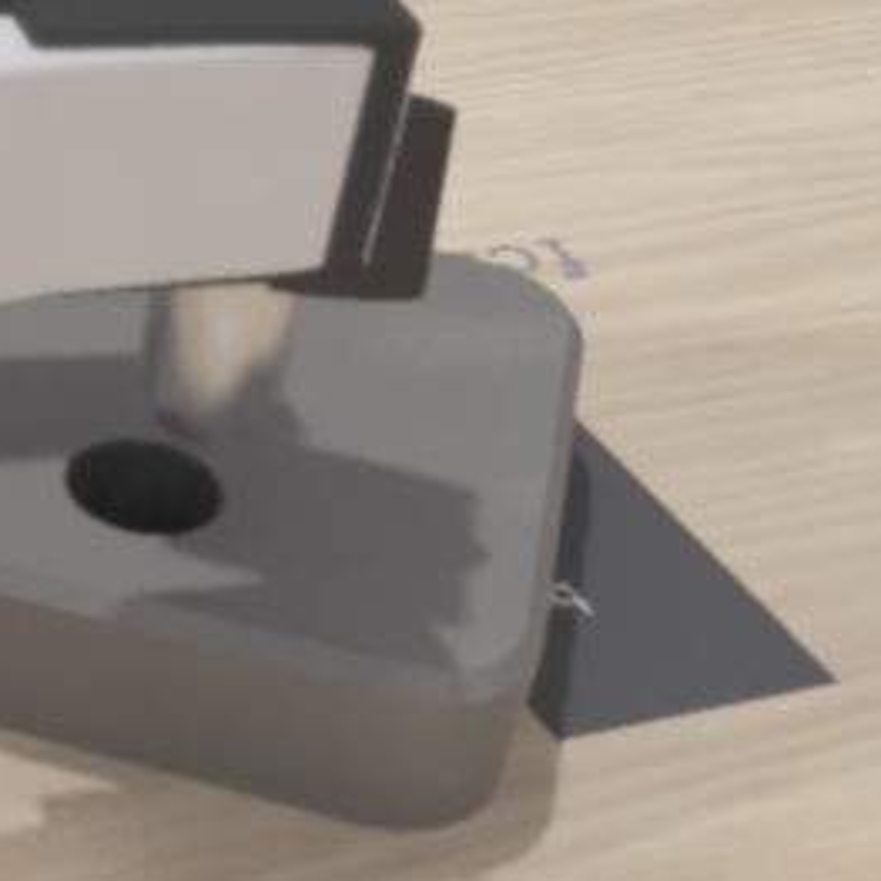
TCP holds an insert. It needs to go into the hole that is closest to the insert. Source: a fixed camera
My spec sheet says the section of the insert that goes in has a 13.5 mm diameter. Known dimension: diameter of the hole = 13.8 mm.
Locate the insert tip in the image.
(205, 424)
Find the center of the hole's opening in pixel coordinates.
(144, 486)
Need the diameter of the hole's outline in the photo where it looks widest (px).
152 px
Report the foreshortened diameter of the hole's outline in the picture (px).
88 px
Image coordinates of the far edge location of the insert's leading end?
(209, 405)
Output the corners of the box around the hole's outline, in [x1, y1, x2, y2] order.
[69, 442, 219, 533]
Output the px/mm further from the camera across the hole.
6.4
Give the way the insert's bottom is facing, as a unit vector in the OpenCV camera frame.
[-0.06, 0.89, 0.44]
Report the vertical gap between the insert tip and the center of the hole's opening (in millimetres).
5.3 mm
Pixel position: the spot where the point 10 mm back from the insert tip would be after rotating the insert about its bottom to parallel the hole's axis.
(224, 331)
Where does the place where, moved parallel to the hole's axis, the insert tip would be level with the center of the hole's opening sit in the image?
(196, 470)
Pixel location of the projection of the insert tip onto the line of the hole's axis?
(153, 439)
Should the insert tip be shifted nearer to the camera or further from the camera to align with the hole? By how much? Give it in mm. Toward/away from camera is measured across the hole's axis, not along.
Nearer, 4.1 mm
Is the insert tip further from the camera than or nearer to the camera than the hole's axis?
Further
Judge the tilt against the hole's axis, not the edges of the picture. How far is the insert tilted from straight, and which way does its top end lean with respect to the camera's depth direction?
9.7 degrees, top end away from the camera
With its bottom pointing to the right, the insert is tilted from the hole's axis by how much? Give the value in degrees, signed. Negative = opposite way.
+3.2
